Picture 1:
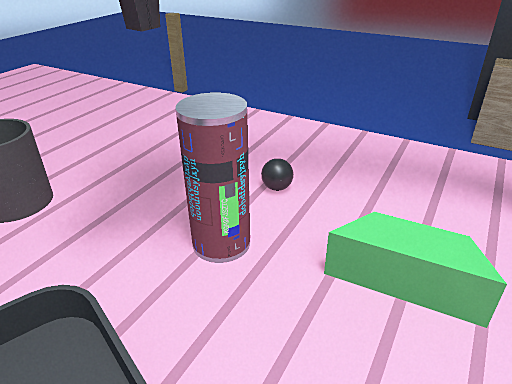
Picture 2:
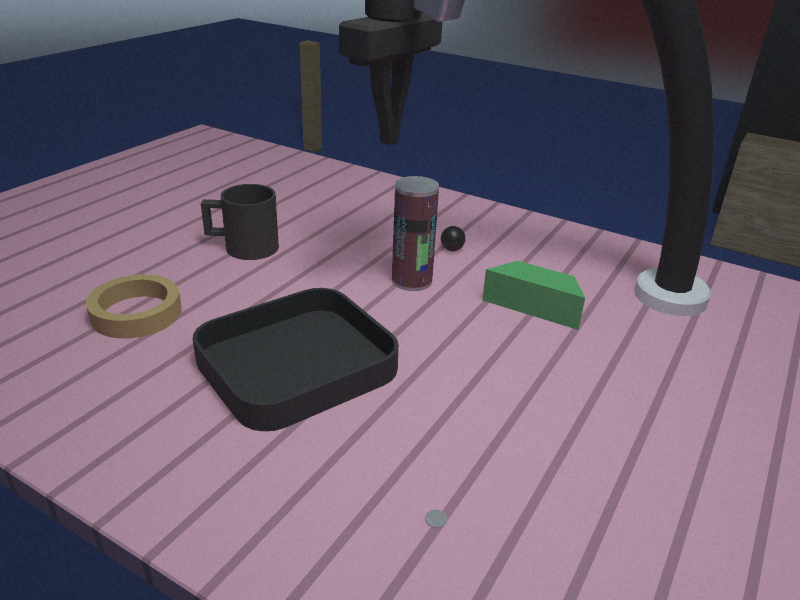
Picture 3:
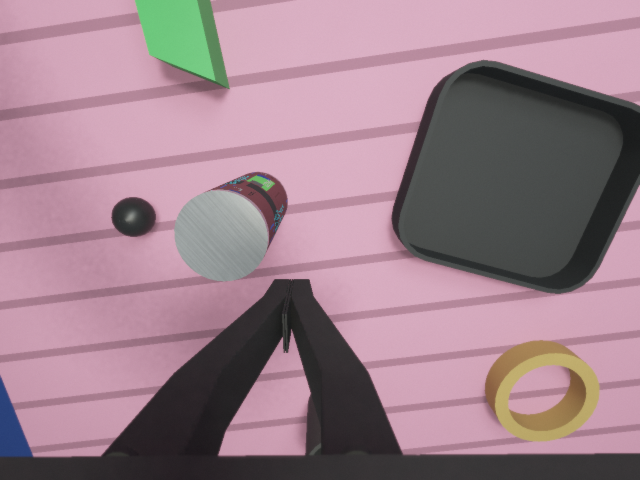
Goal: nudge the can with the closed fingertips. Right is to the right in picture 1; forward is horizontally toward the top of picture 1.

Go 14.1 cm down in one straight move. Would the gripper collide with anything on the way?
Yes
